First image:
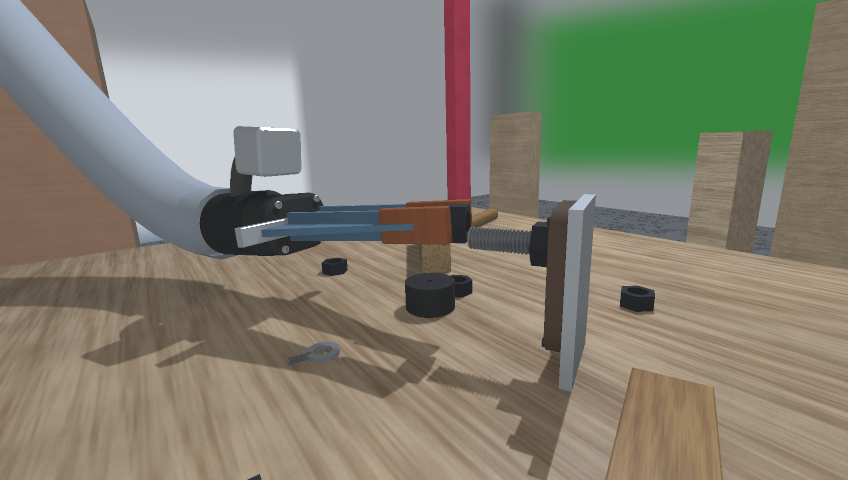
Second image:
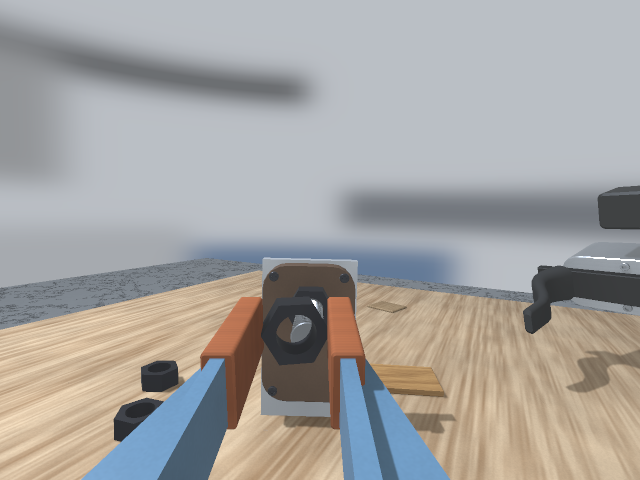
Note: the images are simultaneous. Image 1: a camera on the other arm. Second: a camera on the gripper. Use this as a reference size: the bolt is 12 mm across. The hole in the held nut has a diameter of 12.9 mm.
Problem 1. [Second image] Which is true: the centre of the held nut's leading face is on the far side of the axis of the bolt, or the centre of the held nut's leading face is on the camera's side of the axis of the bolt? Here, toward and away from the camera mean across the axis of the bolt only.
camera's side

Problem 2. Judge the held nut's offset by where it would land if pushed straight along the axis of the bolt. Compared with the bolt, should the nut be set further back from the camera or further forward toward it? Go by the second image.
Further back

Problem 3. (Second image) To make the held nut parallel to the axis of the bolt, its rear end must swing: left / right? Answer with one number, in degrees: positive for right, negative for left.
-11
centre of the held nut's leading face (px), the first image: (467,223)
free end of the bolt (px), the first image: (471,237)
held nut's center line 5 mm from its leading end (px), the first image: (458,223)
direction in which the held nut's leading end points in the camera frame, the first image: [0.95, 0.04, -0.30]
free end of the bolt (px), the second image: (306,338)
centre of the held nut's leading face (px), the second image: (293,324)
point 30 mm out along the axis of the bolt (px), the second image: (301,378)
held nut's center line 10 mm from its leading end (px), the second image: (296,334)
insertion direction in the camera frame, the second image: [0.01, -0.08, 1.00]
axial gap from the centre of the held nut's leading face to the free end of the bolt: 3.6 mm
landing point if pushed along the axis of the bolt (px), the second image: (294,321)
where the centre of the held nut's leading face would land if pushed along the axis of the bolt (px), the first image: (474,224)

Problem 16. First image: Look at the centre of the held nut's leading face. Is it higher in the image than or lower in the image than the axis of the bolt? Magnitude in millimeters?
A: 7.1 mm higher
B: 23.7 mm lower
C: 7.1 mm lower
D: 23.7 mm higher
A

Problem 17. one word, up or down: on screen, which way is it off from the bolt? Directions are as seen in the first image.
up
